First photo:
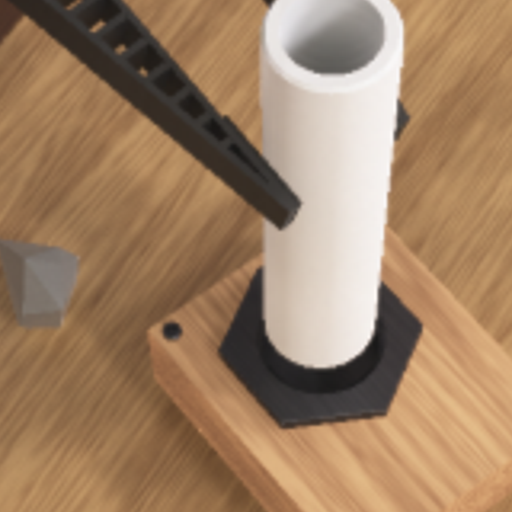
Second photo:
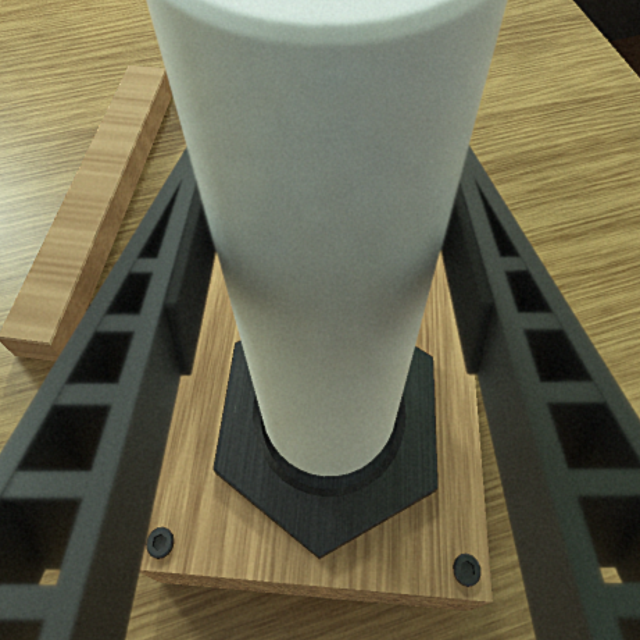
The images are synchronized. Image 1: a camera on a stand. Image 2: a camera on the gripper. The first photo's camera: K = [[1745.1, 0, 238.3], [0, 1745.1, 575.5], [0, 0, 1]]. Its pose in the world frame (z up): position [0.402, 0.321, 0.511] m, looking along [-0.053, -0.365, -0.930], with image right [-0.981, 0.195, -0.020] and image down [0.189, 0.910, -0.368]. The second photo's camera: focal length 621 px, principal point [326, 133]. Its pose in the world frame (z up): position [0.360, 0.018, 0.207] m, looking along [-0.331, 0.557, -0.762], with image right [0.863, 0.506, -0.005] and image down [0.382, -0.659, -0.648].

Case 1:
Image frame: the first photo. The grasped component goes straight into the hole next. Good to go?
Yes. It's lined up and straight, so guide it straight in.
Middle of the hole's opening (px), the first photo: [321, 336]
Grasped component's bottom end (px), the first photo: [319, 318]
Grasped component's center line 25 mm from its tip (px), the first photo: [321, 275]
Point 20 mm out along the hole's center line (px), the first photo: [322, 303]
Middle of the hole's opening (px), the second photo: [329, 409]
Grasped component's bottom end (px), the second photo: [329, 400]
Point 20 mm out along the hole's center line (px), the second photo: [328, 383]
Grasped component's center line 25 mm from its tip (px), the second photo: [329, 364]
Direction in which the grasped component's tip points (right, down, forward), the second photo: [0.00, 0.65, 0.76]
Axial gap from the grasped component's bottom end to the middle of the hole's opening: 9.9 mm
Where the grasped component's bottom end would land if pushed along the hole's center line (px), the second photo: [329, 413]
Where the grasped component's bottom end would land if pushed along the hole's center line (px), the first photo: [319, 334]
